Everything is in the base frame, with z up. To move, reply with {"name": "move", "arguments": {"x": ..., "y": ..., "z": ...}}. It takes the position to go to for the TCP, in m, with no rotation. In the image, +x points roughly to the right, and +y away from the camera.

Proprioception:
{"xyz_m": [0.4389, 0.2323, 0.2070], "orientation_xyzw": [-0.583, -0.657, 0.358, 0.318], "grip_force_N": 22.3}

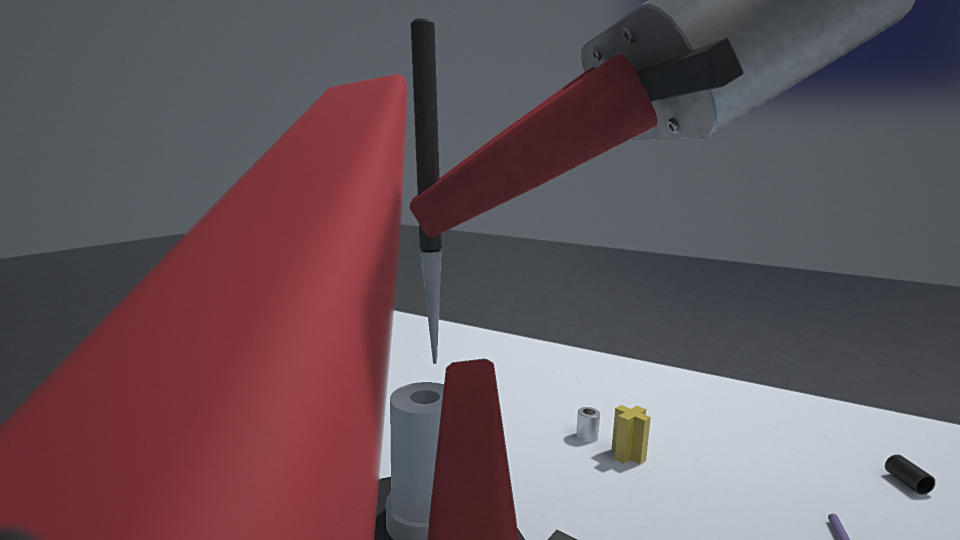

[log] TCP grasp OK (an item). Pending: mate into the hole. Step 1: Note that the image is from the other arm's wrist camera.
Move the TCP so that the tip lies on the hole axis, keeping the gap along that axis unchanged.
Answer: {"name": "move", "arguments": {"x": 0.4361, "y": 0.2272, "z": 0.2070}}

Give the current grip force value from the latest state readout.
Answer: 22.3 N

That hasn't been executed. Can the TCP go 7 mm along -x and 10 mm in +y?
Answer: {"name": "move", "arguments": {"x": 0.4319, "y": 0.2423, "z": 0.2070}}
